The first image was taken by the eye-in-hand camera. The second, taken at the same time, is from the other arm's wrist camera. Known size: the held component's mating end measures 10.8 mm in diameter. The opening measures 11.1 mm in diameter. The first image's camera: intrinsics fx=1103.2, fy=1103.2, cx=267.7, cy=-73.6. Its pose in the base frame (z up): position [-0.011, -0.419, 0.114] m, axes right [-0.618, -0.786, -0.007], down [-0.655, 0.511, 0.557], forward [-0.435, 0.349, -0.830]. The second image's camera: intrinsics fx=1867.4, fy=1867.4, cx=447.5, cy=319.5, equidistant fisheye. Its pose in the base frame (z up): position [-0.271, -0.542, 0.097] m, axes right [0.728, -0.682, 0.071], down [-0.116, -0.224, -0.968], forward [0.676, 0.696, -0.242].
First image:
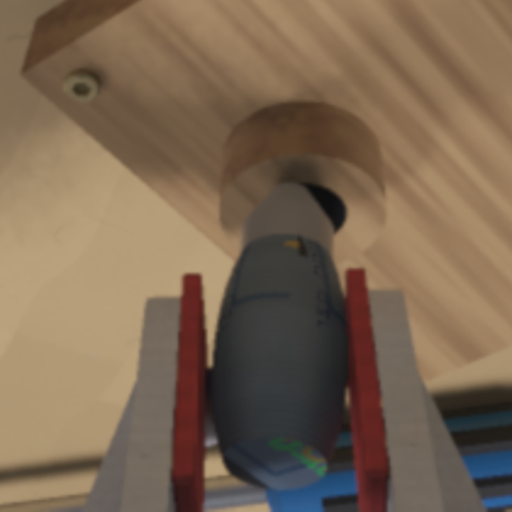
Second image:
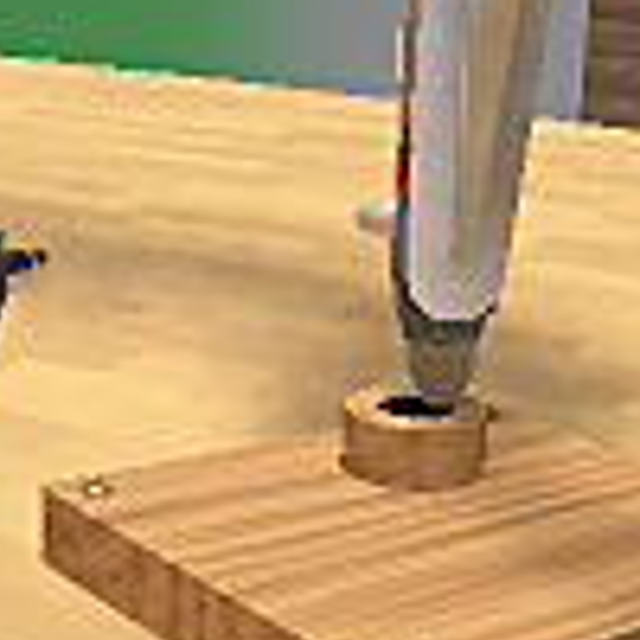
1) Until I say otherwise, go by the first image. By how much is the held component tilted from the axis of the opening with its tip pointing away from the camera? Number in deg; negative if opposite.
-4

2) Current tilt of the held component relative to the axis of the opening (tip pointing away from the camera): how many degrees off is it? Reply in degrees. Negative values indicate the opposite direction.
-4

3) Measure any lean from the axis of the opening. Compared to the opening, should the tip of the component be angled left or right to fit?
Left.

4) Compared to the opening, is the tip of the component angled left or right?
Right.

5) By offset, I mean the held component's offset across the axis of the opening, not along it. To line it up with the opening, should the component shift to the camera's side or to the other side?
the other side
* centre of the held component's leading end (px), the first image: x=290, y=194
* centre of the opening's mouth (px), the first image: x=302, y=214
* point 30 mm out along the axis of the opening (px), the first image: x=308, y=444
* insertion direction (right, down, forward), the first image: [0.01, -0.56, 0.83]
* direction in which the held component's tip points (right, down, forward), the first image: [0.06, -0.61, 0.79]
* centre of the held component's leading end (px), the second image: x=442, y=403
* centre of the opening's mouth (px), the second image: x=416, y=407
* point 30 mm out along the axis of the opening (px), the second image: x=430, y=201
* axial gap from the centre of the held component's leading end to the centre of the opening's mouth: 0.3 mm
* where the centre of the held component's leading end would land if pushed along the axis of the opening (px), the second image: x=441, y=405
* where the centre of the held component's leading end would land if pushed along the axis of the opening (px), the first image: x=290, y=192
